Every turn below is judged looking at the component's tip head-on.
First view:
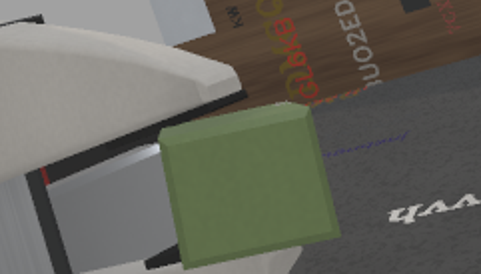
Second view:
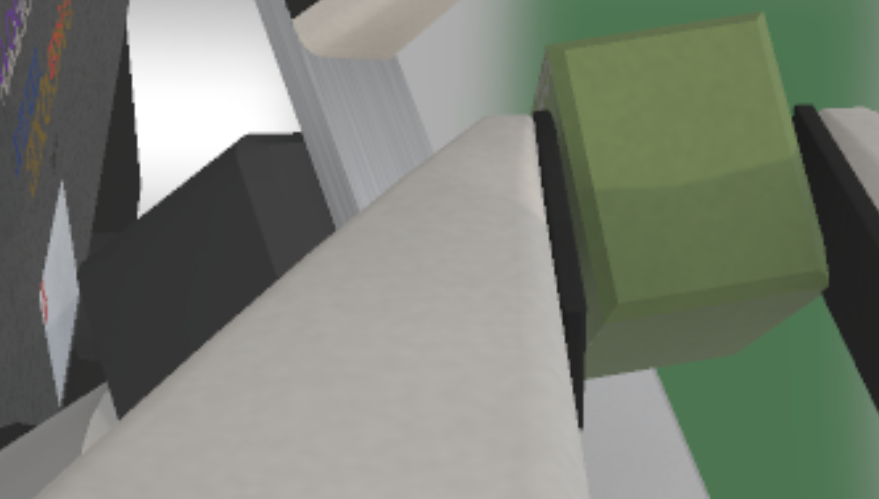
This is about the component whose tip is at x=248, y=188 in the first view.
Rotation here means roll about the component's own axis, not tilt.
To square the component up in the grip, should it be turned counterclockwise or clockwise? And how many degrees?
counterclockwise, 9°

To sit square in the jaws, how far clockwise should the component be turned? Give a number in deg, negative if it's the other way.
-9
